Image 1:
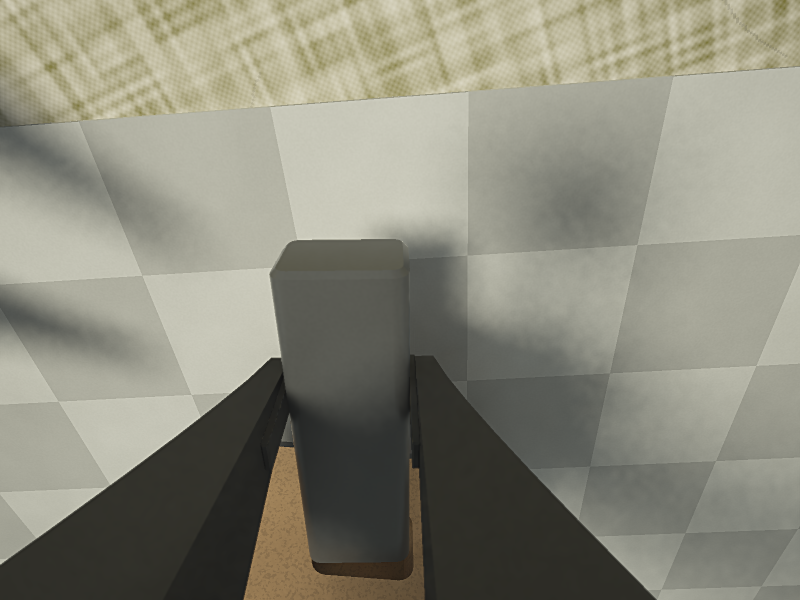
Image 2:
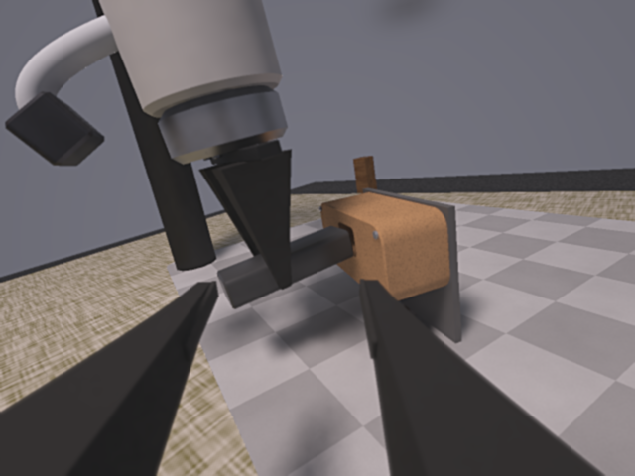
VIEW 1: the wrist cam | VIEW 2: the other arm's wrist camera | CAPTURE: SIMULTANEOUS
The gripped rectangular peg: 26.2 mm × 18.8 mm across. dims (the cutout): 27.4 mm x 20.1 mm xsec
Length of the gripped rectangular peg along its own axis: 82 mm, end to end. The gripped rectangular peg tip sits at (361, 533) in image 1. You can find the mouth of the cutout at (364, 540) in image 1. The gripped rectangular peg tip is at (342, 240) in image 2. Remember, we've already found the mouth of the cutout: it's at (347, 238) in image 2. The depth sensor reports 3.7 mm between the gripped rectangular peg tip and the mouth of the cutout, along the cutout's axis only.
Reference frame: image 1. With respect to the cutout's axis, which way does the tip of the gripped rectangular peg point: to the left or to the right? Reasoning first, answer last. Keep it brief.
Tip at (361, 533)
50 mm back along its center line: (351, 385)
If it were straight, that would be at (382, 401)
The difference has a component of 33.9 px to the left
At about 4.49 px/mm, that's 33.9 / 4.49 = 7.6 mm
Its back end leans asin(7.6 / 50) = 9° that way, so its tip points to the right
Final answer: Right
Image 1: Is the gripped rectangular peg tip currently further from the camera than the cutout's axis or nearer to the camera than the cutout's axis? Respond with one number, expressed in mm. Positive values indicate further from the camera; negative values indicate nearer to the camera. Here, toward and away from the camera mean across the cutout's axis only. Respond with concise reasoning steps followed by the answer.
Image 1: tip at (361, 533), cutout at (364, 540)
Image 2: tip at (342, 240), cutout at (347, 238)
Let g be the gap along the axis, d the offset away from image 1's camera, and s the offset to the right in image 1
s ≈ -1.2 mm
In image 1 it looks 1.7 mm out along the axis: 0.51 g + 0.86 d + 0.01 s = 1.7
In image 2 it looks 3.1 mm out along the axis: 0.95 g + 0.13 d + 0.3 s = 3.1
Solving: g = 3.7 mm, d = -0.2 mm
Final answer: -0.2
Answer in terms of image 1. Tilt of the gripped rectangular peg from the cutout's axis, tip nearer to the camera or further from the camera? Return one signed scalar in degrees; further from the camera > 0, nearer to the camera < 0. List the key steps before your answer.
If it were straight, the gripped rectangular peg would be seen about 32° from end-on
It's seen about 37° from end-on
Its back end leans 37 - 32 = 5° further from the camera, so its tip points nearer to the camera
Final answer: -5
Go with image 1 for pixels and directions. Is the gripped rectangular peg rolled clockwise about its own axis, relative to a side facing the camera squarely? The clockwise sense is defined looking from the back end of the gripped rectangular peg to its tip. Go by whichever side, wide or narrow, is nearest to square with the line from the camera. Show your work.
Across its tip, its midline runs from (317, 533) to (404, 532)
Square to the camera, that would run from (317, 538) to (404, 527)
So it's rolled about 7° clockwise
Final answer: Yes
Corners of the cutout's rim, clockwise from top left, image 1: (320, 504), (412, 512), (413, 581), (309, 573)
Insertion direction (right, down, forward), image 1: [-0.14, 0.83, 0.53]
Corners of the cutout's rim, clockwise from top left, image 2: (337, 220), (353, 228), (357, 258), (341, 247)
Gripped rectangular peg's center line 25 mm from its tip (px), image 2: (309, 254)
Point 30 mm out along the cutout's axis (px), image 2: (304, 249)
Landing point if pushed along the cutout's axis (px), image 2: (347, 238)
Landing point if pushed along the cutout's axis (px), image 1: (359, 540)
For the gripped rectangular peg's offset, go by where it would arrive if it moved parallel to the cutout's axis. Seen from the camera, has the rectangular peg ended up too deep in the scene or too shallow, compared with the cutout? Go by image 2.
Too shallow
